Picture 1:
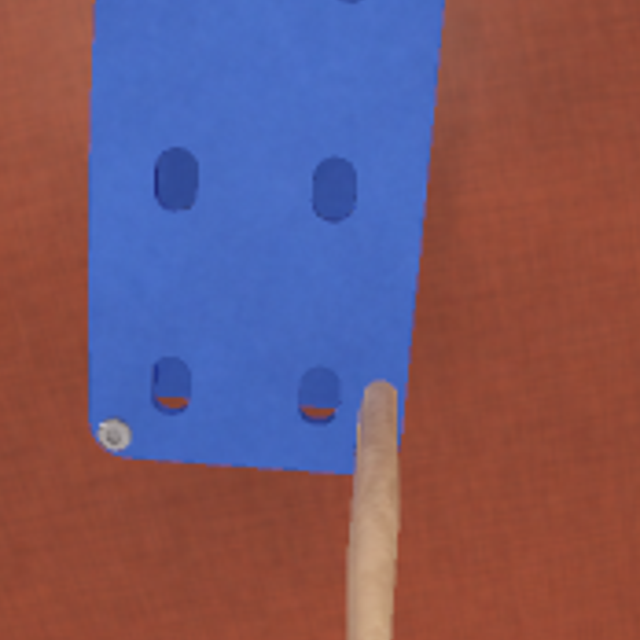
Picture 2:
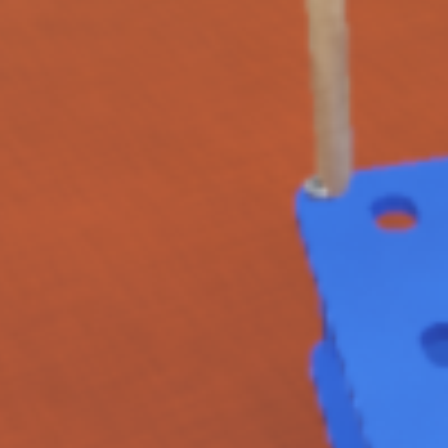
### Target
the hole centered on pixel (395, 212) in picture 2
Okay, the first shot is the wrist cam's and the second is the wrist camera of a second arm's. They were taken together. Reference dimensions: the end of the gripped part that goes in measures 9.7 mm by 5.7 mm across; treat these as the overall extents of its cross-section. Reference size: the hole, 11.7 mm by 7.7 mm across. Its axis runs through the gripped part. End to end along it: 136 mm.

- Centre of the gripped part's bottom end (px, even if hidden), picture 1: x=378, y=397
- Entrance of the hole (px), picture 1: x=319, y=396
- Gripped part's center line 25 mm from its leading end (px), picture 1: x=375, y=458
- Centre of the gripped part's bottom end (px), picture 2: x=335, y=188
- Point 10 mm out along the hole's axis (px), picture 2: x=391, y=163
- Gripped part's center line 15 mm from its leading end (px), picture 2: x=331, y=107
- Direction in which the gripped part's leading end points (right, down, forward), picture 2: [-0.02, 0.86, 0.51]
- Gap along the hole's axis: 9.3 mm
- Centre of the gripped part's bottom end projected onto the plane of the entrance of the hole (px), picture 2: x=339, y=235
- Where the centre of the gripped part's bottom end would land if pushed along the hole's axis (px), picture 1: x=376, y=380
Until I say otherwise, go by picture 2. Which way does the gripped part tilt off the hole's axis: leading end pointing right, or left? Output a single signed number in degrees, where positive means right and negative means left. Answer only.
-2
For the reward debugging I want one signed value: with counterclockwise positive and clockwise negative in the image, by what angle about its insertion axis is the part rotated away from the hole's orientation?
-9°
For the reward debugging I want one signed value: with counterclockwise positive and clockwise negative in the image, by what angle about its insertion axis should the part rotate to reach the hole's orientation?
9°
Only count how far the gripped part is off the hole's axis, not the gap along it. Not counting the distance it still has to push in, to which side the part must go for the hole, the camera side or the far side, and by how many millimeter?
To the far side, 5.5 mm.
